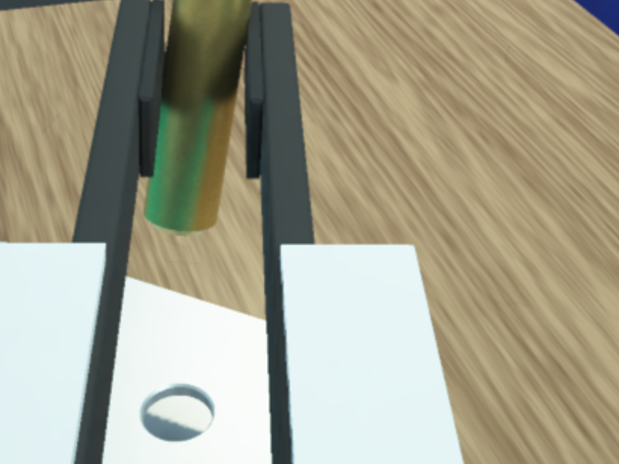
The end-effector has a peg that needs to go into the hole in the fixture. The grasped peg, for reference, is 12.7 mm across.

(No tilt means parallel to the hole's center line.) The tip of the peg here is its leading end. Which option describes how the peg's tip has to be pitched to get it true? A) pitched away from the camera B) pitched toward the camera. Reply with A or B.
A

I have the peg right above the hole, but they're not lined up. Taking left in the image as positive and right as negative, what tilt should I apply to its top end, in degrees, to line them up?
7°
